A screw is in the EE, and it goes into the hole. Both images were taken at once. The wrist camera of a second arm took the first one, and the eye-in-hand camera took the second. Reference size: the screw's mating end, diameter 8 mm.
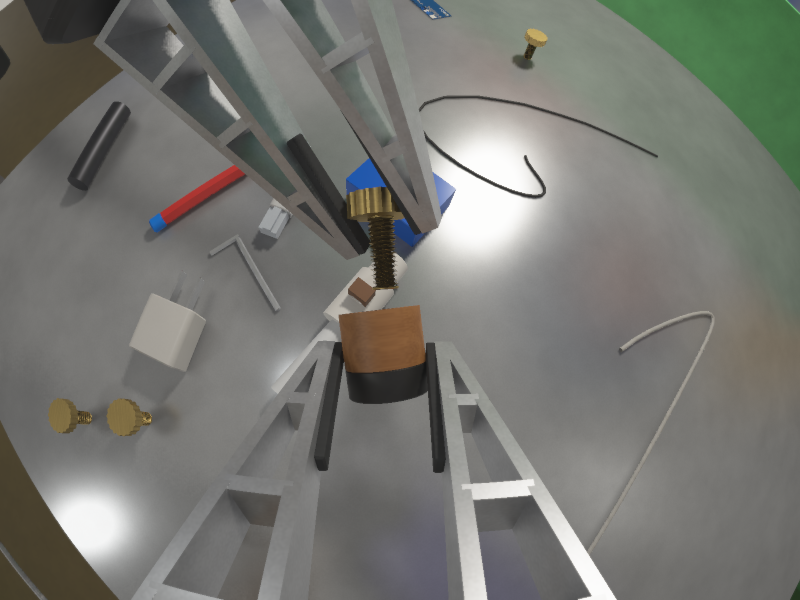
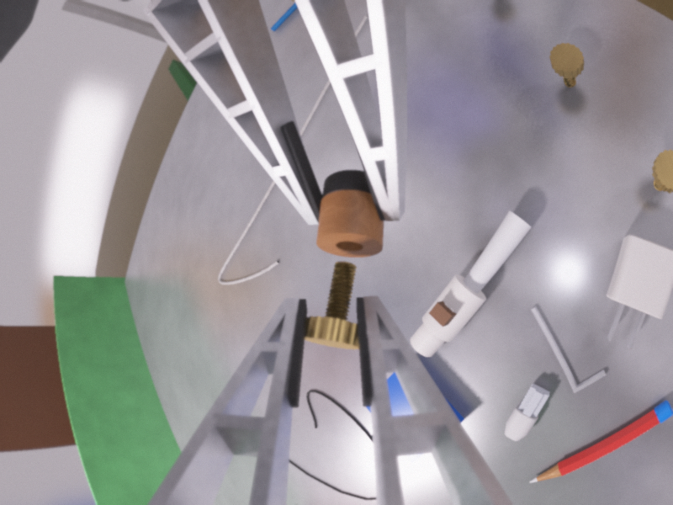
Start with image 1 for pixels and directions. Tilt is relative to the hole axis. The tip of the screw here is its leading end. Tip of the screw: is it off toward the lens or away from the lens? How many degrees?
Away from the lens, 4.5°

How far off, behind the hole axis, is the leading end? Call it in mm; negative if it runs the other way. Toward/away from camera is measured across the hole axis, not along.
+2.5
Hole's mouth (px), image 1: (379, 309)
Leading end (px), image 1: (385, 289)
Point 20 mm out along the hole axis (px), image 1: (370, 239)
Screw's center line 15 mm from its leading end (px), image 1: (382, 236)
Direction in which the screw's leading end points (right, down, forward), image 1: [0.07, 1.00, 0.06]
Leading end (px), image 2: (345, 265)
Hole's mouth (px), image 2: (349, 246)
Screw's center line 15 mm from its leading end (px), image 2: (338, 306)
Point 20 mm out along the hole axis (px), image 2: (344, 303)
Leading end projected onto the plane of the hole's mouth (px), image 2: (347, 249)
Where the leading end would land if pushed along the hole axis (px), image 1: (387, 308)
